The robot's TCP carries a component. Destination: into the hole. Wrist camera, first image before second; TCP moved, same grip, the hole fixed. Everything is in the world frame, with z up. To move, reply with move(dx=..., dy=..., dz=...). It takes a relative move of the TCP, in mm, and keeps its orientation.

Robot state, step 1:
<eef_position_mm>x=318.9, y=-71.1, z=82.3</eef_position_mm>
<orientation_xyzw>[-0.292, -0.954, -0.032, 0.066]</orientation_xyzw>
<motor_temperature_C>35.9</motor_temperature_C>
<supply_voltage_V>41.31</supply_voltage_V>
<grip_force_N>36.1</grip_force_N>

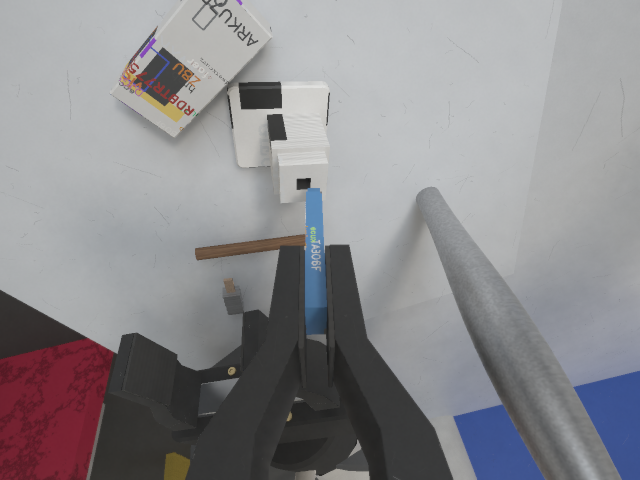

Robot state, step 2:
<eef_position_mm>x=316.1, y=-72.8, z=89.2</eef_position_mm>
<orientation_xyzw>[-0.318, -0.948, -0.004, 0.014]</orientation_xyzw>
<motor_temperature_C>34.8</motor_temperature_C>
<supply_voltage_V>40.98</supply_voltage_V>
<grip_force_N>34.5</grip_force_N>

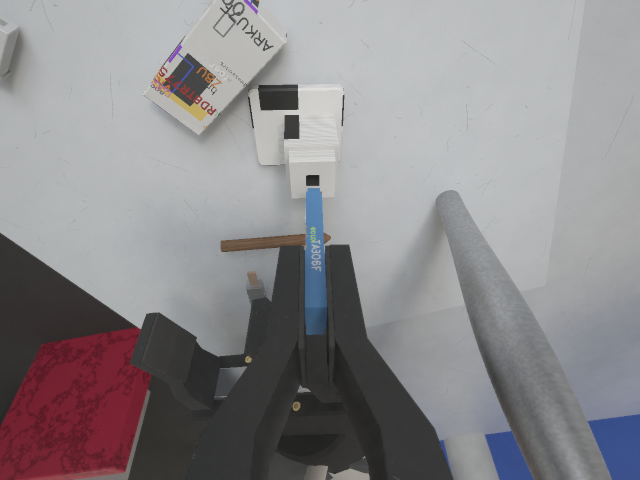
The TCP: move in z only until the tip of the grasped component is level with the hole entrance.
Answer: move(dx=0.0, dy=0.0, dz=-11.8)
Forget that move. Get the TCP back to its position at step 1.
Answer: move(dx=2.8, dy=1.7, dz=-6.9)
